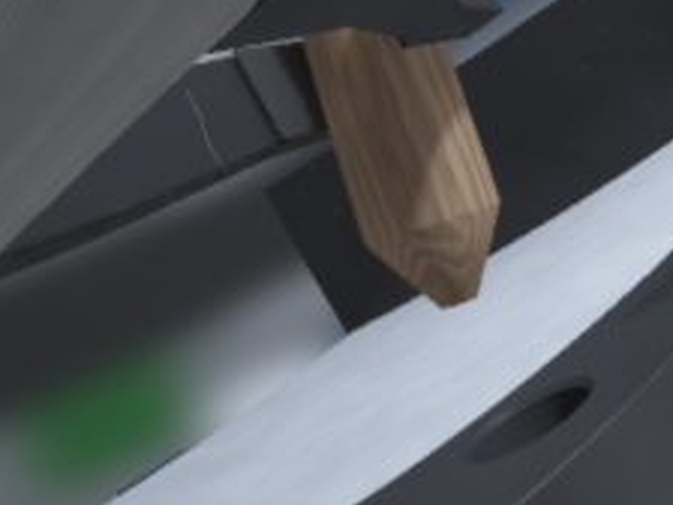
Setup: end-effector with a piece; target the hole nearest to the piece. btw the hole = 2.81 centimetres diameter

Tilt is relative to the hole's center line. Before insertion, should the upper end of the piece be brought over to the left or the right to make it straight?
left
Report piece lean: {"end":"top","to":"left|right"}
{"end":"top","to":"right"}
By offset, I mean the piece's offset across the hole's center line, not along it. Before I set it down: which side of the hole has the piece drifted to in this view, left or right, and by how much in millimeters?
Right, 1.2 millimeters
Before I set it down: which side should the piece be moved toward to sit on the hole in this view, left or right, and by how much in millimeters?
Left, 1.2 millimeters
